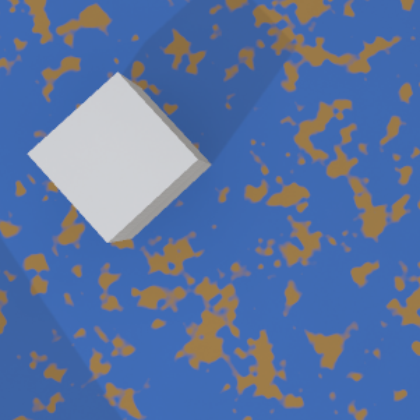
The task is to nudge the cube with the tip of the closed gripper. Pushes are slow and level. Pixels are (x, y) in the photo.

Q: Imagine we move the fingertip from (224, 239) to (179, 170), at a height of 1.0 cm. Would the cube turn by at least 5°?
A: Yes
